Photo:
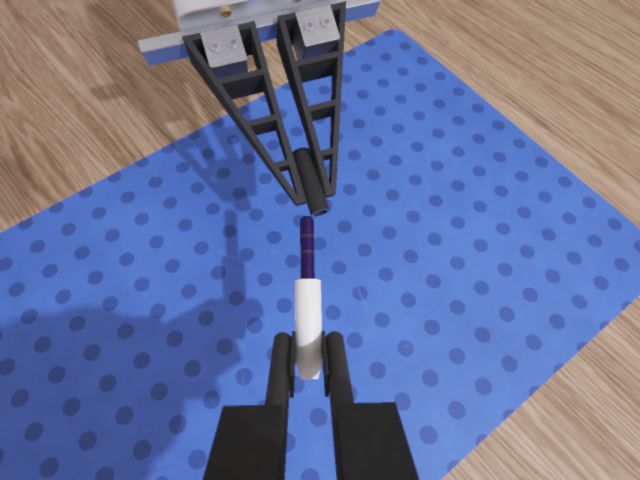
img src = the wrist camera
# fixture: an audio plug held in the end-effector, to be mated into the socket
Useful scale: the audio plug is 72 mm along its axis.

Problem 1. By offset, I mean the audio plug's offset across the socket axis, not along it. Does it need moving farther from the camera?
Yes.

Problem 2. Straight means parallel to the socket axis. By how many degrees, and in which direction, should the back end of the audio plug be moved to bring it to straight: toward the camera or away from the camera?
3°, away from the camera

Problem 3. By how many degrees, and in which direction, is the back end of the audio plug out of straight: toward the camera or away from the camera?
3°, toward the camera

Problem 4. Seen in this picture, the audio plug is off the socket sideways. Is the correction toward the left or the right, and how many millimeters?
Toward the right, 6.7 mm

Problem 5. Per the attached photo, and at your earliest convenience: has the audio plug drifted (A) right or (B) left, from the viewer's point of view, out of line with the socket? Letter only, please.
B

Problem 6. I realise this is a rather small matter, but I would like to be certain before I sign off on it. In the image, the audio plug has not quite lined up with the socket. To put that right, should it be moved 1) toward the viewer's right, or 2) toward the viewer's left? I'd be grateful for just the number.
1

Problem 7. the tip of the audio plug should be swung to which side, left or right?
left

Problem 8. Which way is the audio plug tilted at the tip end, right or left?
Right
